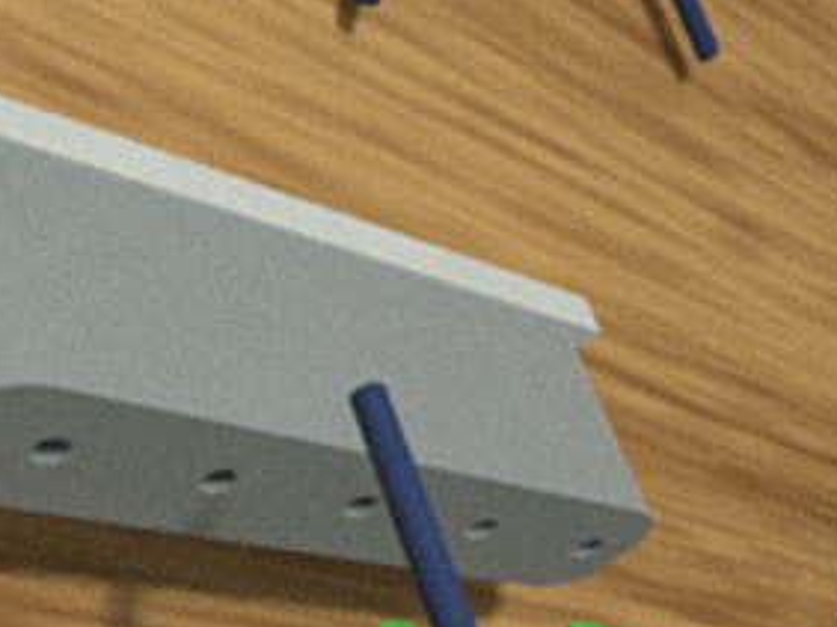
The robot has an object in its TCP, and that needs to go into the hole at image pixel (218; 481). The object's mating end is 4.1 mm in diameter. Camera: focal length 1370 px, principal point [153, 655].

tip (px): [367, 394]
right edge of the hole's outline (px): [235, 475]
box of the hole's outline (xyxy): [201, 471, 235, 491]
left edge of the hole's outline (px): [201, 487]
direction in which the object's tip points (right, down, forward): [-0.22, -0.87, 0.44]
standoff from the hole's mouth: 12 mm
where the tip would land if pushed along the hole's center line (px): [337, 309]
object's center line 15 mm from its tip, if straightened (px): [410, 513]
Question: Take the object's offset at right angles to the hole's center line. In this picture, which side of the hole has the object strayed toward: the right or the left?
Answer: It has strayed toward the right.
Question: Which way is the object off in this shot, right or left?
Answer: It's off to the right.
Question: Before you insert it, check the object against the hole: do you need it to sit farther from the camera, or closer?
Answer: Farther
